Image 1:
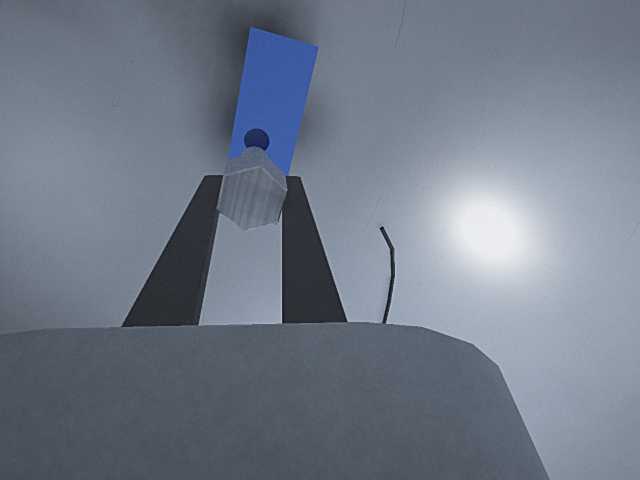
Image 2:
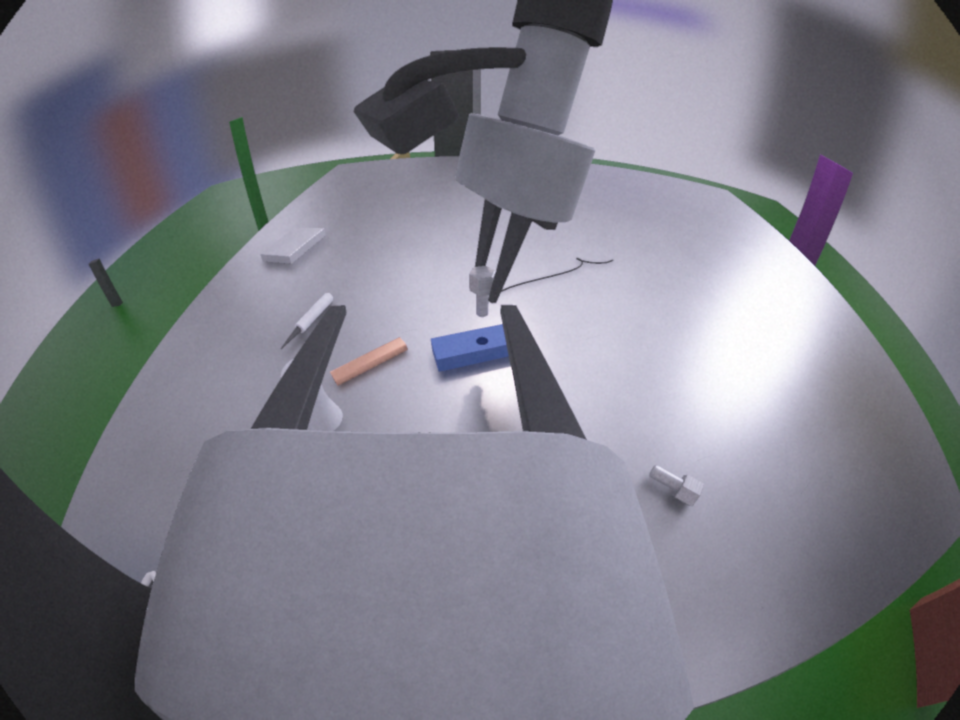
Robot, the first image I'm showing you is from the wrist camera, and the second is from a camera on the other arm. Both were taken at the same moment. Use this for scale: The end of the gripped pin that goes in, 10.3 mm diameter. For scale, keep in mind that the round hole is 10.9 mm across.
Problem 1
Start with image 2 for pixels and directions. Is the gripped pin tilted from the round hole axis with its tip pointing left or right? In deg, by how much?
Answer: 0°
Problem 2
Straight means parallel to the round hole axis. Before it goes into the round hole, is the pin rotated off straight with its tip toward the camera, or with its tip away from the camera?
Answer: It's rotated with its tip toward the camera.
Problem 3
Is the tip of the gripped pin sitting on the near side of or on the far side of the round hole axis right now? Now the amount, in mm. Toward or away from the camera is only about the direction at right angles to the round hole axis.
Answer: far side, 0.2 mm
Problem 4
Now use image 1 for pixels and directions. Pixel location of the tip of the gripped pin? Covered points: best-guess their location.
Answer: (254, 159)
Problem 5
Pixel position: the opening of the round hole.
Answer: (256, 141)
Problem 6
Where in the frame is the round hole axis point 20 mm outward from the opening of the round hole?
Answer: (254, 152)
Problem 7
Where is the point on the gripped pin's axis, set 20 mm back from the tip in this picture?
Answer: (253, 176)
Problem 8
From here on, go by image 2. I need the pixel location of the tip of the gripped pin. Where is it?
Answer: (482, 314)
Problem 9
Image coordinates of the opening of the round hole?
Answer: (482, 340)
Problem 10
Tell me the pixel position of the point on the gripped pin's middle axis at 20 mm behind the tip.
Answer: (482, 294)
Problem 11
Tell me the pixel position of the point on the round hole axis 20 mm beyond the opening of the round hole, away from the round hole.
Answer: (482, 323)
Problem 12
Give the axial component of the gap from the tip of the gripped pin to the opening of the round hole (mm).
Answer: 29.4 mm
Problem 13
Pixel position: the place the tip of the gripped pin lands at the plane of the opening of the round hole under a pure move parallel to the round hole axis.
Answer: (482, 340)
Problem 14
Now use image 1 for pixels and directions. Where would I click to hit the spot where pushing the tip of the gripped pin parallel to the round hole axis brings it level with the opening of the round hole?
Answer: (257, 141)
